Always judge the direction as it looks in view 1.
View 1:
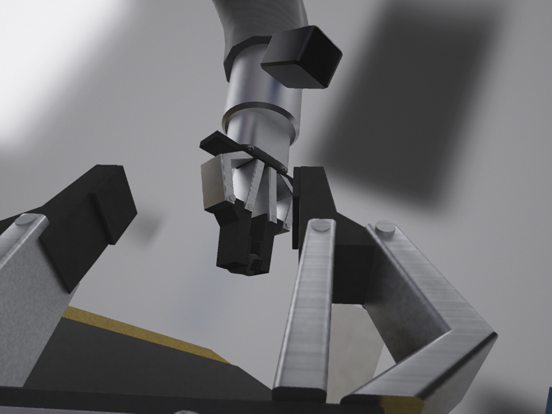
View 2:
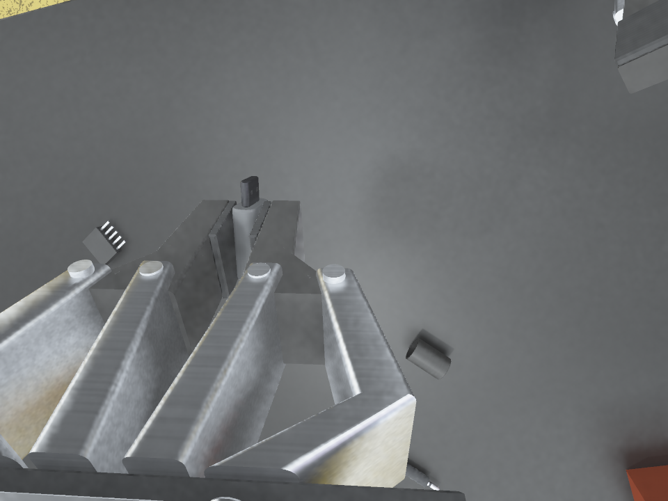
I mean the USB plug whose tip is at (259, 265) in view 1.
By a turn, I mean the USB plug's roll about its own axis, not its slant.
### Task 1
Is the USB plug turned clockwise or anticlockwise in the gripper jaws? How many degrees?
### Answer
Clockwise, 10 deg
